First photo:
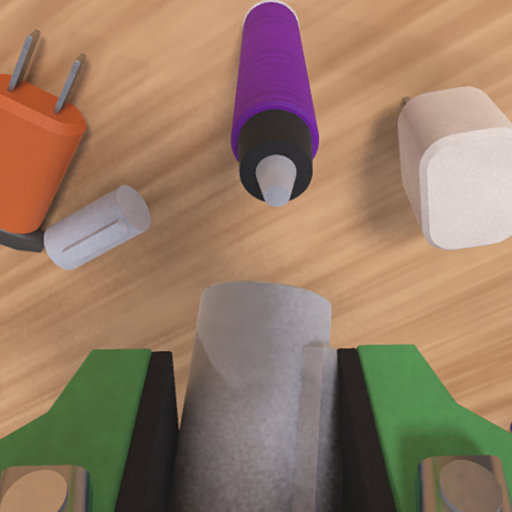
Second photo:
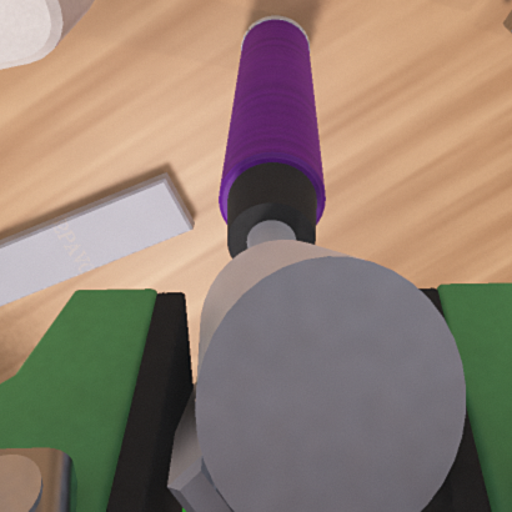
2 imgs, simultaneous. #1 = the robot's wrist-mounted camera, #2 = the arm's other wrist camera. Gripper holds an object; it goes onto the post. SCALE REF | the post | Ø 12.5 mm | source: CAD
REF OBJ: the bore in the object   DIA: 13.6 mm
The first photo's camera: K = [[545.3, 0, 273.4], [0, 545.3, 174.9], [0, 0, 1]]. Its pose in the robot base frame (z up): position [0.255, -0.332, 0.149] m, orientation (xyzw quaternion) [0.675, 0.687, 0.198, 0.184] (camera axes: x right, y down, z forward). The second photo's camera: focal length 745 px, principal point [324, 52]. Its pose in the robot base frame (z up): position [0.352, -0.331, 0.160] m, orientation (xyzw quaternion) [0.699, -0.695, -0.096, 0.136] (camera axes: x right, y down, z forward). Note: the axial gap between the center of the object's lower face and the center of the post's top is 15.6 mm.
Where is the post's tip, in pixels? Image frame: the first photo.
[276, 196]
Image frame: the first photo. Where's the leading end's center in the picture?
[266, 299]
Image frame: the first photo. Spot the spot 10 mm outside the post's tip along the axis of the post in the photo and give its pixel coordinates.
[278, 239]
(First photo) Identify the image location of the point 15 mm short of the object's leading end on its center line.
[252, 433]
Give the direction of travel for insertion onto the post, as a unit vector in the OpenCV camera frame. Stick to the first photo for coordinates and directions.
[-0.01, -0.52, 0.85]
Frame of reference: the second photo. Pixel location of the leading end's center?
[283, 324]
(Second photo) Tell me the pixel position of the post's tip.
[270, 272]
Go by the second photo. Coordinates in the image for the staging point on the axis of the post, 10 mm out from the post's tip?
[269, 329]
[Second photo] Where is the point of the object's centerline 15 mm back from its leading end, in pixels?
[302, 352]
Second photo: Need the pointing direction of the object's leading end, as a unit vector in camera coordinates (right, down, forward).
[-0.15, 0.21, 0.97]
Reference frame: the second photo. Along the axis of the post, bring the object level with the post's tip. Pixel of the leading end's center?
[282, 235]
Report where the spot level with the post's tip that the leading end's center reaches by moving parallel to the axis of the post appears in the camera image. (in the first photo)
[266, 224]
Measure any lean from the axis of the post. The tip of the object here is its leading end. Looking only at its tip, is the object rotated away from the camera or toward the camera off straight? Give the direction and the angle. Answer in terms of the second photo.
Away from the camera, 31°
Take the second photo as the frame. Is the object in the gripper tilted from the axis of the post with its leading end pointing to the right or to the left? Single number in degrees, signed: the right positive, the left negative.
-5
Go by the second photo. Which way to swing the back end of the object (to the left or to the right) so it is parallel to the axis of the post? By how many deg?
Left, 5°
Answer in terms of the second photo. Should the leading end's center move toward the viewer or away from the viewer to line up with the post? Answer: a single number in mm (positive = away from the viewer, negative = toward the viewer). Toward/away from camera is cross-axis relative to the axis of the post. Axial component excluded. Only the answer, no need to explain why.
5
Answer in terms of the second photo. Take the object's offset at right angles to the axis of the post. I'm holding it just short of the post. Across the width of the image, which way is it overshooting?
To the right.
